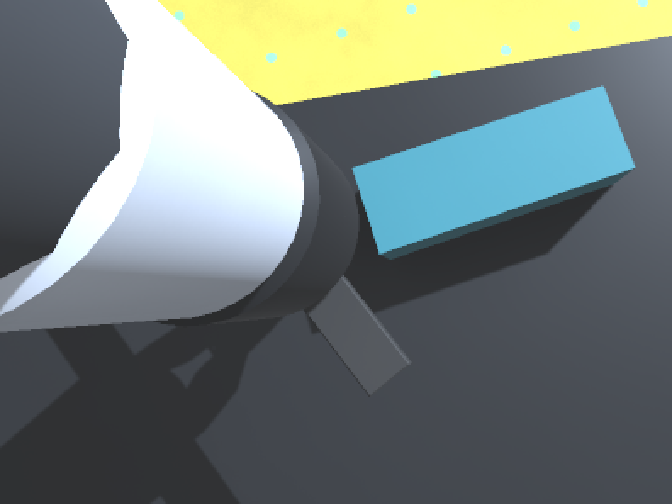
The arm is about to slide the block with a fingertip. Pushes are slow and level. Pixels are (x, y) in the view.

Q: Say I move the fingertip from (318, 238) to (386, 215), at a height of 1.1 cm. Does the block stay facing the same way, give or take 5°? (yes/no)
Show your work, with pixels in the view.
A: In the view, it goes mostly right.
The center of mass is at (492, 176).
The push's line passes through the center of mass.
Pushing right, through the center of mass, slides it with almost no turn.
Answer: yes
